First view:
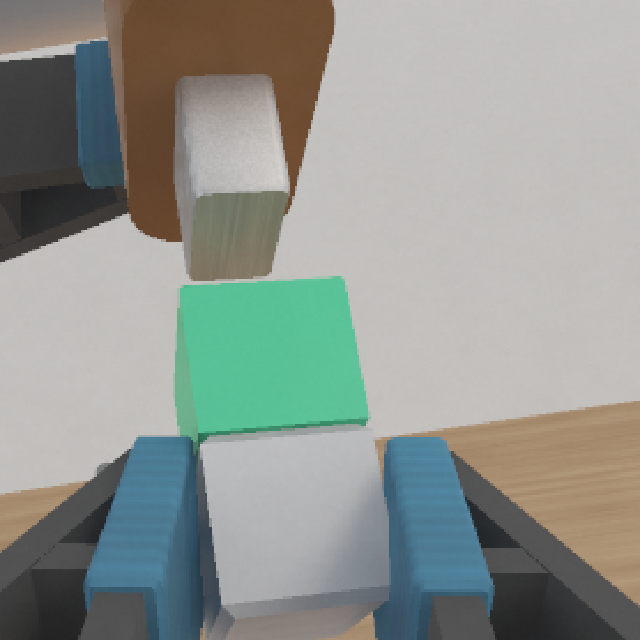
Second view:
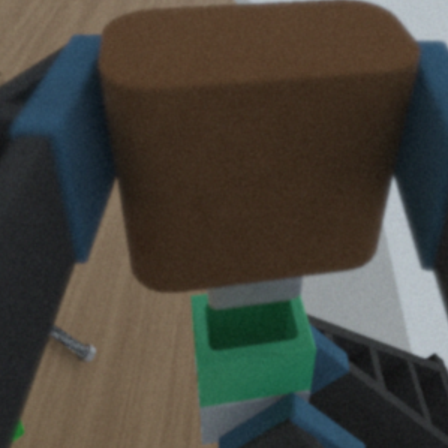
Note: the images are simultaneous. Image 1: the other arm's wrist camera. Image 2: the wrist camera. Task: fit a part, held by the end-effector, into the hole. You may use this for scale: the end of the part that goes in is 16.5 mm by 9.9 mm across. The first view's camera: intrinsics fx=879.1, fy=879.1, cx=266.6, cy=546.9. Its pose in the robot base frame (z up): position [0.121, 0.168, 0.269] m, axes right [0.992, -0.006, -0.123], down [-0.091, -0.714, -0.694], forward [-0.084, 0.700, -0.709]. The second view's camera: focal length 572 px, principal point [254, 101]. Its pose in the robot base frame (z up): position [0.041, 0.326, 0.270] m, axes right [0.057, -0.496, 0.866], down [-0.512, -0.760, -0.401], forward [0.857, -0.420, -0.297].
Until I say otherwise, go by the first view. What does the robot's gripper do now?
It's lined up and straight, so push it straight in.
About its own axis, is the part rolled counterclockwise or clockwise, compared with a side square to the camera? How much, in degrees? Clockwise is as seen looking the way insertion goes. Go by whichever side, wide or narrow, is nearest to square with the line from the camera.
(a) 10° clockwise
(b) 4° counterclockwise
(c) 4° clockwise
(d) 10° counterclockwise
d
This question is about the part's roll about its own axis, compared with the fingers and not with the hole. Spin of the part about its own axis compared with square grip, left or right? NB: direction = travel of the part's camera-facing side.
right
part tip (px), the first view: [236, 239]
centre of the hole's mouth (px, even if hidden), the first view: [249, 336]
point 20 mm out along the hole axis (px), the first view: [224, 170]
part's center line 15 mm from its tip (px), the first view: [217, 120]
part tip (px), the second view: [251, 282]
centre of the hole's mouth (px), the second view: [250, 320]
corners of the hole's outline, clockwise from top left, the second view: [203, 303], [288, 292], [300, 338], [209, 352]
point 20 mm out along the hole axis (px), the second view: [252, 251]
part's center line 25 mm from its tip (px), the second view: [255, 180]
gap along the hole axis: 11.5 mm
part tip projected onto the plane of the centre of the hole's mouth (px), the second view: [250, 319]
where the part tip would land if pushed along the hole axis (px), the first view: [251, 336]
